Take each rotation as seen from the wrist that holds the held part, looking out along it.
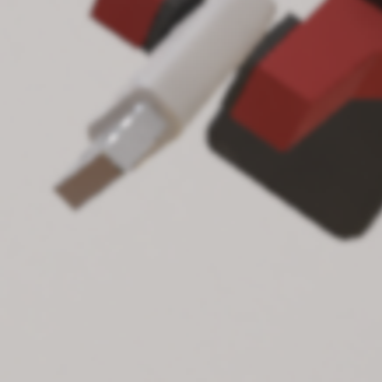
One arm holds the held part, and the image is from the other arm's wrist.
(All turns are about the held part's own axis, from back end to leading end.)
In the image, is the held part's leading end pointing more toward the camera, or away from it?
Toward
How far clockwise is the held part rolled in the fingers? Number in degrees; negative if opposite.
-19
